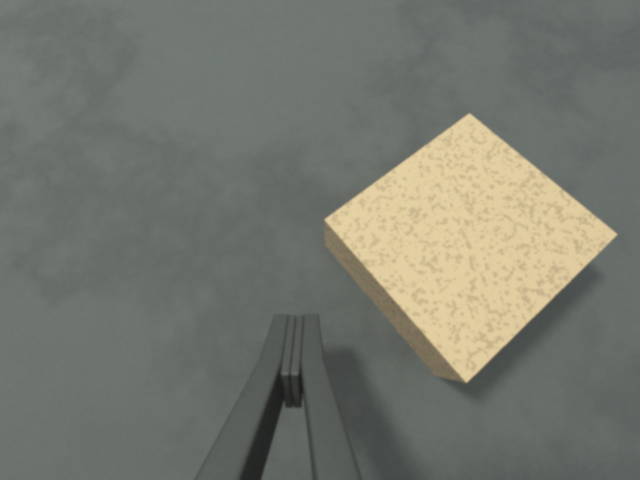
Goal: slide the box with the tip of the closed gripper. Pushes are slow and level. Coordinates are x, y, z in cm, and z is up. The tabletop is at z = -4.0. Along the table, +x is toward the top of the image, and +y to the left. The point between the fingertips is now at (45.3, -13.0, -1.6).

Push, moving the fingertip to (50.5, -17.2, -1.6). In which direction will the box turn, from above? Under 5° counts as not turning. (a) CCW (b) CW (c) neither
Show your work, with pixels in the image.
The push goes from (297, 331) to (403, 198).
In the image, it goes mostly up.
The center of mass is at (453, 240). Projected to the push's height, it's at (462, 231).
The push's line passes left of the center of mass.
Pushing up, left of the center of mass, turns it clockwise.
Answer: b

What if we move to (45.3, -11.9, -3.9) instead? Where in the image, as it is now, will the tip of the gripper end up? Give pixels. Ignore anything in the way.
(274, 334)

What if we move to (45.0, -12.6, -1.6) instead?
(284, 339)

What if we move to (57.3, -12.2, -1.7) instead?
(287, 76)

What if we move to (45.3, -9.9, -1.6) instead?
(207, 331)

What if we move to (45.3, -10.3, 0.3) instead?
(199, 327)
